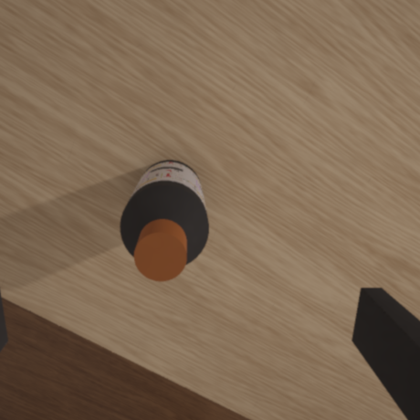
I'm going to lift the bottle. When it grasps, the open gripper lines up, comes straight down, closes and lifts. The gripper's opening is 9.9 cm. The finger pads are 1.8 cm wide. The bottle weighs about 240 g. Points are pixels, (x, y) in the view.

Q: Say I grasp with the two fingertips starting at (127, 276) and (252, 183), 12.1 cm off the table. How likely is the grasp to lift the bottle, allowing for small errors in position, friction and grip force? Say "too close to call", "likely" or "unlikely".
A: too close to call
